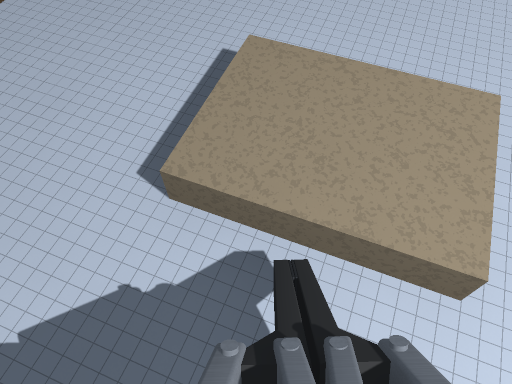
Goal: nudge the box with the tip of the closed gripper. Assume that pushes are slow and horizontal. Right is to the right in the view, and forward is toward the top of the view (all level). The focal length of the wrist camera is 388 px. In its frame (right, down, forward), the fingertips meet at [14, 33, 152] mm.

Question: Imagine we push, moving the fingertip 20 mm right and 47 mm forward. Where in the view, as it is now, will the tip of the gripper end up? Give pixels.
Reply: [329, 177]

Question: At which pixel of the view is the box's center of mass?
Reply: [338, 146]

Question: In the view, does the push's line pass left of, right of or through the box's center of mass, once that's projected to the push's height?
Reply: Through it

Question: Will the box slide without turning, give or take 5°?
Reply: Yes.

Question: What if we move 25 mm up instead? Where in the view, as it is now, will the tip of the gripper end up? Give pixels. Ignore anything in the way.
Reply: [296, 248]
